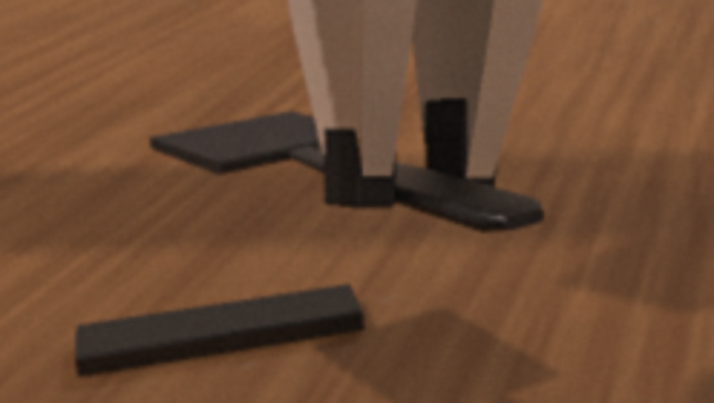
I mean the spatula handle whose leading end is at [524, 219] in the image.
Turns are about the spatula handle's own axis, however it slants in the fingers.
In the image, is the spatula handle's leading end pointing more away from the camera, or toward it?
toward
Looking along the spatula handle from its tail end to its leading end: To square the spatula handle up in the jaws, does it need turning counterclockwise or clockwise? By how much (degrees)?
counterclockwise, 12°
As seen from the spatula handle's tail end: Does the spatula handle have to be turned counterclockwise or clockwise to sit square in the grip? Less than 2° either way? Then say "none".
counterclockwise
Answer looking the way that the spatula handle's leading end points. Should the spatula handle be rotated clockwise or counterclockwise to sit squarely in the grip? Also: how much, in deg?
counterclockwise, 12°
